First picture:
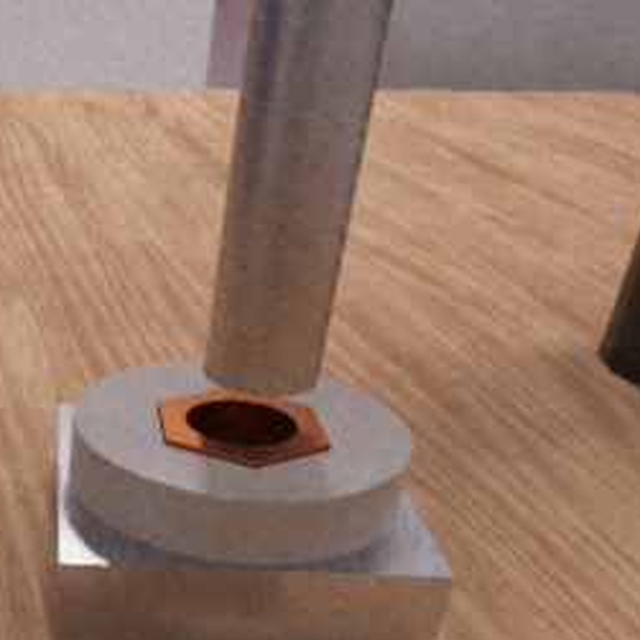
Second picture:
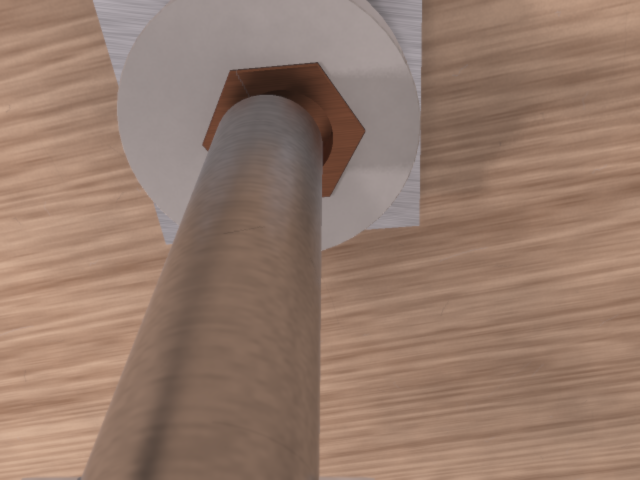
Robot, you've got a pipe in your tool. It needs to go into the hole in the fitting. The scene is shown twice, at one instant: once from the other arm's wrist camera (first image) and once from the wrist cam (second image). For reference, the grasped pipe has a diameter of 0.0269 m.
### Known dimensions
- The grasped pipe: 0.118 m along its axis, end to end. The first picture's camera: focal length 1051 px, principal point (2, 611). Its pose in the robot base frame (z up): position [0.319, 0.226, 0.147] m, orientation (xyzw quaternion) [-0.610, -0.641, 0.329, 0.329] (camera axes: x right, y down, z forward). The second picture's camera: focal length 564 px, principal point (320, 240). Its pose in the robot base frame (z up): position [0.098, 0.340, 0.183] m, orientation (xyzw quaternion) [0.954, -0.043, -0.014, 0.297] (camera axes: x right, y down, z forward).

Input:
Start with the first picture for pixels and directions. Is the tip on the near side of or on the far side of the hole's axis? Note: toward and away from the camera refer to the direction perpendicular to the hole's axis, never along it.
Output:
Far side

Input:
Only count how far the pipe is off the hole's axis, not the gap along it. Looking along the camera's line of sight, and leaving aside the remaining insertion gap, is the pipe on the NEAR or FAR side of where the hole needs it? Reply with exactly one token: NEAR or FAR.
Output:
FAR

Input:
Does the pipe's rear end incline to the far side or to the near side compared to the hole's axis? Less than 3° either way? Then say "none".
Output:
none

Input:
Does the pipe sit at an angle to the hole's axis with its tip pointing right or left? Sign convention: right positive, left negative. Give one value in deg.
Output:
0

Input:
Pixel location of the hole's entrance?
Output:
(241, 421)

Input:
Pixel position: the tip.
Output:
(260, 374)

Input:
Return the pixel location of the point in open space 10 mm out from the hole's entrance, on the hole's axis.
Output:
(247, 382)

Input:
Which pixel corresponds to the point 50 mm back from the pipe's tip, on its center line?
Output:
(297, 148)

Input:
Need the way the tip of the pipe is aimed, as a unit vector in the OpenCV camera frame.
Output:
[-0.02, 0.83, 0.56]

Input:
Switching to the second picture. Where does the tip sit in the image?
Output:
(269, 146)

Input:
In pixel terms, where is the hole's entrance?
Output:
(283, 138)

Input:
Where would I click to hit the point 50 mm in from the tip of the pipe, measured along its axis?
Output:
(246, 267)

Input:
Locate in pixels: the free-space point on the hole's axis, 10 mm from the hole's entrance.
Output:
(280, 155)

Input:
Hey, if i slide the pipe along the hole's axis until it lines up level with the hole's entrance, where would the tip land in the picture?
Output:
(272, 128)

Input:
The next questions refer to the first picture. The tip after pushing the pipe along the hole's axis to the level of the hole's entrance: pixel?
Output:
(252, 418)
